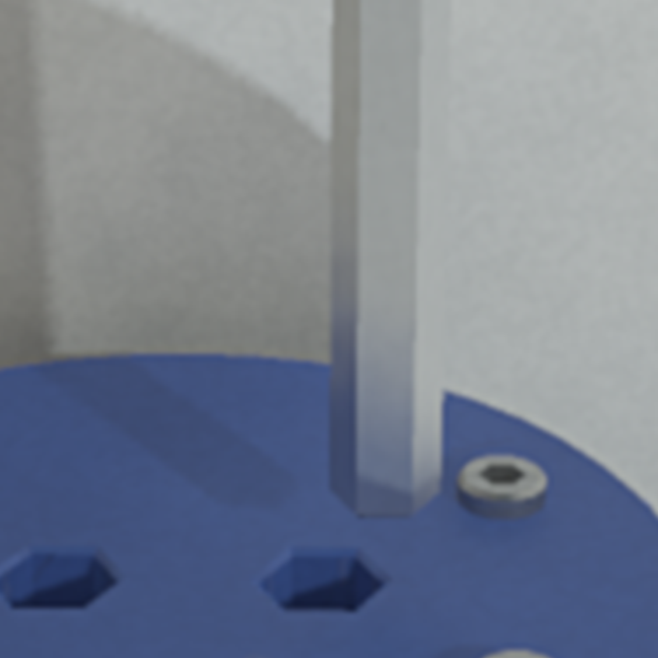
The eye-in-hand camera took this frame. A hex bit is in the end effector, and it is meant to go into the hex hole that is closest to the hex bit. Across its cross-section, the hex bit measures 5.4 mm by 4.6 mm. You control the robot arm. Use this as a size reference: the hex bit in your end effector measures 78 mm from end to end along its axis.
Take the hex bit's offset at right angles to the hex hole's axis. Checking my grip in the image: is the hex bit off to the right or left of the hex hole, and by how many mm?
Right, 3.0 mm
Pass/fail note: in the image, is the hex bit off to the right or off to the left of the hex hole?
Off to the right
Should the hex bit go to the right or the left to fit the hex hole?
It should go to the left.
